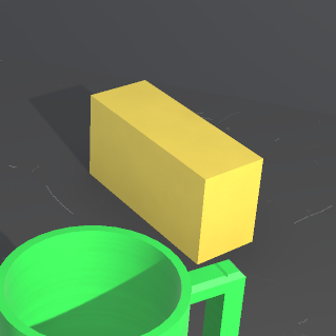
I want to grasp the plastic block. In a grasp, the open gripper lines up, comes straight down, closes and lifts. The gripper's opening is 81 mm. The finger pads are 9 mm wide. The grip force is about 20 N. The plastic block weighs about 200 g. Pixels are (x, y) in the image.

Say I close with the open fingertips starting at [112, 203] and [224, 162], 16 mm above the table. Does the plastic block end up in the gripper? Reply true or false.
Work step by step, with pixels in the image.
Way in: clear.
The fingers overlap it by 37 mm from their tips.
Width at the pads: 38 mm
Once gripped, the pads press on it head-on.
Weight: about 200 g
Center of mass: [169, 166], 1 mm horizontally from the middle of where it's gripped
The pads can hold that.
Answer: true
